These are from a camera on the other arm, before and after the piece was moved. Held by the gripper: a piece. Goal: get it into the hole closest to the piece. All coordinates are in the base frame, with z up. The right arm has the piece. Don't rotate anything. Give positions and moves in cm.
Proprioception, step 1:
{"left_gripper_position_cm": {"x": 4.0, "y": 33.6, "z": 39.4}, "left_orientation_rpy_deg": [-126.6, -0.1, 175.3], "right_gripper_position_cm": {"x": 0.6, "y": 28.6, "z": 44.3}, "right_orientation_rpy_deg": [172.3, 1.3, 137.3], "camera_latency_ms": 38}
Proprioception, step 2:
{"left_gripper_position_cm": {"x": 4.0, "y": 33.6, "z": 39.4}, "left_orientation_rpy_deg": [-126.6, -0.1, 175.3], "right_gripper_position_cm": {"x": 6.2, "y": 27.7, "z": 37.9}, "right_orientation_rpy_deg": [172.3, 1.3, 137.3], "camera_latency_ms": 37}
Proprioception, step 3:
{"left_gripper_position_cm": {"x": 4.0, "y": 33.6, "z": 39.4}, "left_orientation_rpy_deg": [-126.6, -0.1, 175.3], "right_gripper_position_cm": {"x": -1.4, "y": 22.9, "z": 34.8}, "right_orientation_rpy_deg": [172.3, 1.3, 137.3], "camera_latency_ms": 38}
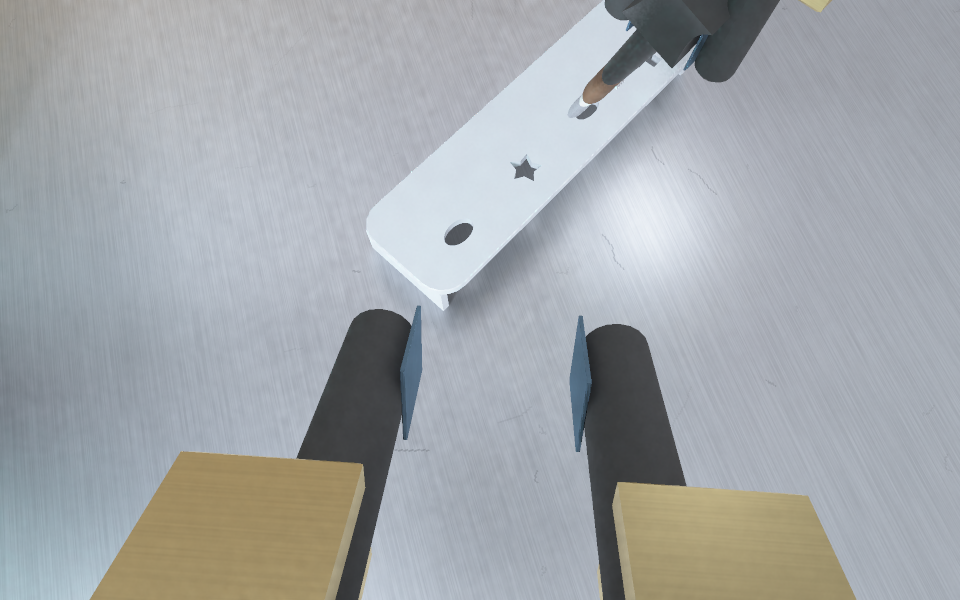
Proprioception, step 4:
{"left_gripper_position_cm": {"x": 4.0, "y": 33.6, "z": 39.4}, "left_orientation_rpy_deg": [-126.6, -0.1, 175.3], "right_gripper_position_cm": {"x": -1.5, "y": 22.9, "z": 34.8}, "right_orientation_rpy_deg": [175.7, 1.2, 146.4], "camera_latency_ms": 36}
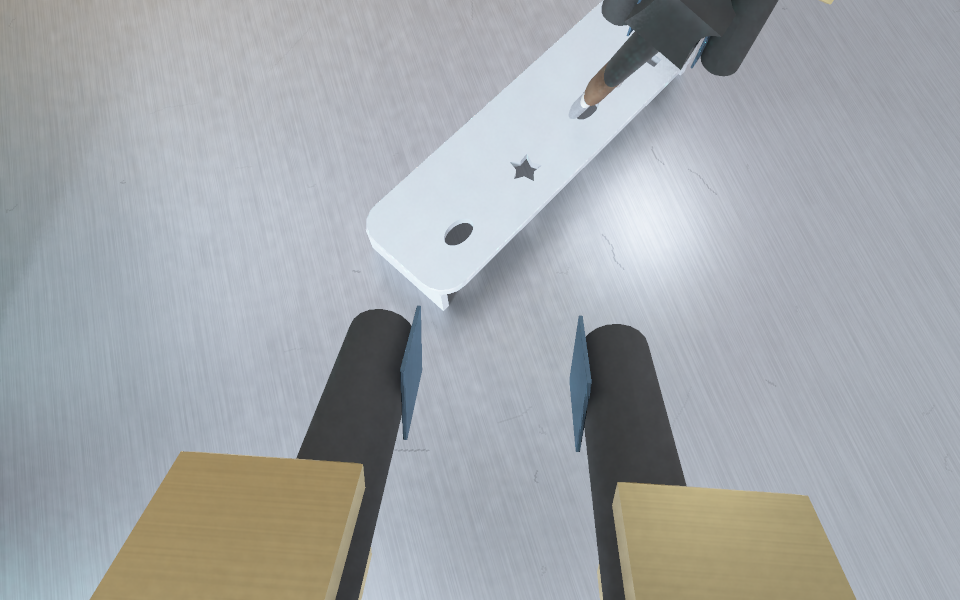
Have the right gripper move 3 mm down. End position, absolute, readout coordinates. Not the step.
{"x": -1.5, "y": 22.9, "z": 34.5}
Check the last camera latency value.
36 ms
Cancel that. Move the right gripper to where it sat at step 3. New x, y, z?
{"x": -1.4, "y": 22.9, "z": 34.8}
